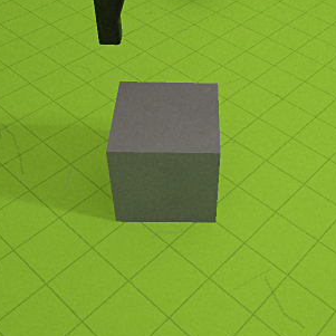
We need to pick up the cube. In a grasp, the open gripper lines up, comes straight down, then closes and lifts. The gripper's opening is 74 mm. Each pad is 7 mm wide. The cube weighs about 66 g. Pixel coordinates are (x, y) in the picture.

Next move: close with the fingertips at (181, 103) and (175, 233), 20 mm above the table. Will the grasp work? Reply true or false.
true
